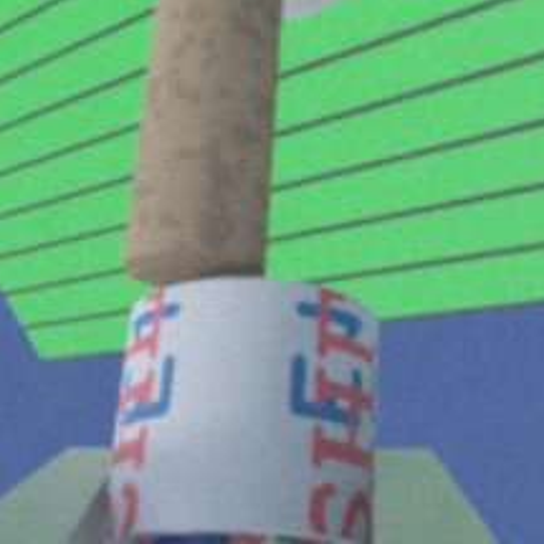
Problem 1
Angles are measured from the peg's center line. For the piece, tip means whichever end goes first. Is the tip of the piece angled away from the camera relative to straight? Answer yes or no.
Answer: yes
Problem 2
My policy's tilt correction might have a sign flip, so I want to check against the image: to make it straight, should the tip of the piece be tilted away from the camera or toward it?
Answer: The tip should be tilted toward the camera.
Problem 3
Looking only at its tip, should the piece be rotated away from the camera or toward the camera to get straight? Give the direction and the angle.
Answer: Toward the camera, 2.7°
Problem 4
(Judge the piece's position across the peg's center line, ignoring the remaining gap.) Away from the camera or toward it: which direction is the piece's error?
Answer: Away from the camera.
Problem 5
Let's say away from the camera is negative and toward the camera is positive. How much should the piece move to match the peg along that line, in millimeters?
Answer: +5.7 mm
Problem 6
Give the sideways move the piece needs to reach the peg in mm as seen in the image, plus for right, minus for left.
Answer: -5.9 mm
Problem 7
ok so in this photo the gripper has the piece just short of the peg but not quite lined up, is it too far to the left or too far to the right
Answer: too far to the right
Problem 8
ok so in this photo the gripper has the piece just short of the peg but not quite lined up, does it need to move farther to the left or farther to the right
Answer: farther to the left
